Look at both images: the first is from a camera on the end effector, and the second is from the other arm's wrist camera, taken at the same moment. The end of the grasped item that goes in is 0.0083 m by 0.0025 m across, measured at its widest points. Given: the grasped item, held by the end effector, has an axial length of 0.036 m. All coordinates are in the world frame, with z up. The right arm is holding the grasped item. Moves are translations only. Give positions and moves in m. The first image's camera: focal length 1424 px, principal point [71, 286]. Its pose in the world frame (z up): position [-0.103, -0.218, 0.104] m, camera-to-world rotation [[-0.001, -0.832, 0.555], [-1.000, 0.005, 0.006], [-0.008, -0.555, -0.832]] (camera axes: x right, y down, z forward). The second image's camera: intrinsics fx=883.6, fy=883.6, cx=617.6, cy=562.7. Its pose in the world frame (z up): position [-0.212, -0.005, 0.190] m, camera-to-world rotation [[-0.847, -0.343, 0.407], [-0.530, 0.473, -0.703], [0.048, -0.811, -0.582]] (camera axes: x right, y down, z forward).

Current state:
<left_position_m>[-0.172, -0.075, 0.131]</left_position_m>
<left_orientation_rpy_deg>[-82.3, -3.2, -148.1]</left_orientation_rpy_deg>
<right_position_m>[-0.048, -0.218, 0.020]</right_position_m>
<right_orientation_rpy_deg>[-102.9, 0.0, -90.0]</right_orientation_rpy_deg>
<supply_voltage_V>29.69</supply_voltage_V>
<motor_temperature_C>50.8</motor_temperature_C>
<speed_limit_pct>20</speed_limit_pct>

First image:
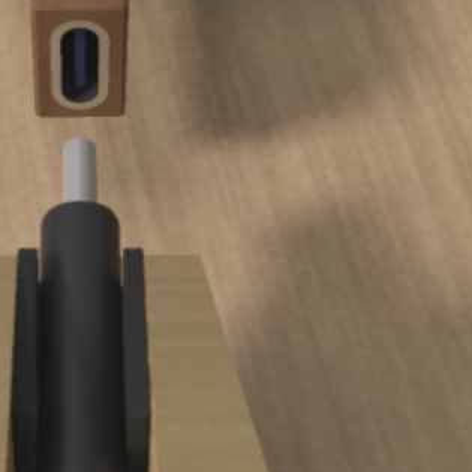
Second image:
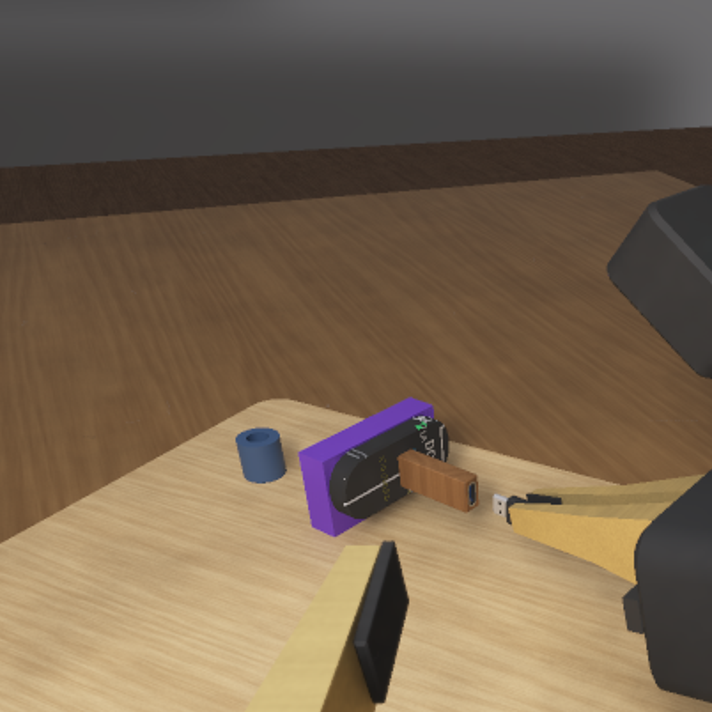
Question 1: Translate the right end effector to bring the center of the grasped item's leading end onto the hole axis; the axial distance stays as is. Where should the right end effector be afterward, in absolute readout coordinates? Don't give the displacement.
[-0.048, -0.218, 0.020]

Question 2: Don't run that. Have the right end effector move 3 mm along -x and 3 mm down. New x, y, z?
[-0.051, -0.218, 0.017]
